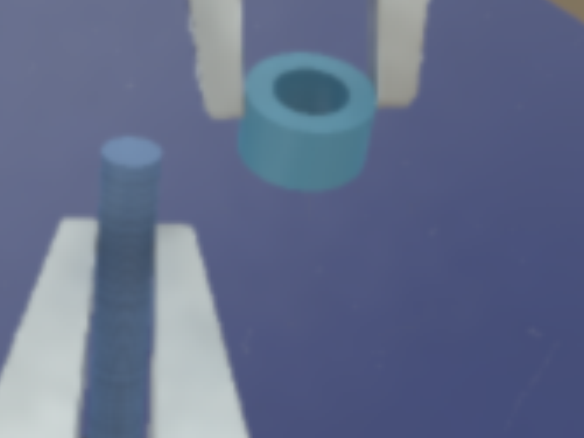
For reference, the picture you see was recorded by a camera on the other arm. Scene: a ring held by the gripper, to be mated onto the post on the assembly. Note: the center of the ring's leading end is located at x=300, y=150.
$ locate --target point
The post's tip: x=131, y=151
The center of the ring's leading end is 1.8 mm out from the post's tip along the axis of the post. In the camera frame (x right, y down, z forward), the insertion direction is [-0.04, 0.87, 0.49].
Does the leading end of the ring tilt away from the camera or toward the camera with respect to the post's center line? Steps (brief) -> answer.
If it were straight, the ring would be seen about 62° from end-on
It's seen about 51° from end-on
Its tail end leans 62 - 51 = 11° toward the camera, so its leading end points away from the camera
=> Away
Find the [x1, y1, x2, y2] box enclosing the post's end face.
[101, 137, 161, 166]
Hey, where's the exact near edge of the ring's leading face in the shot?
x=299, y=191
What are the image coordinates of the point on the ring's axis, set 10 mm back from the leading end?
x=310, y=95
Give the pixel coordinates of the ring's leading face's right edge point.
x=364, y=157
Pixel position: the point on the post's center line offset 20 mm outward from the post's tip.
x=139, y=23
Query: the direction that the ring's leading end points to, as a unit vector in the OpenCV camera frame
[-0.04, 0.76, 0.65]
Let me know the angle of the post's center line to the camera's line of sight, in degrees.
62°
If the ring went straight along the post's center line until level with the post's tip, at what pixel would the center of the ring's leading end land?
x=299, y=161
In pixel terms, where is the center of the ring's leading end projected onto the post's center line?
x=132, y=140
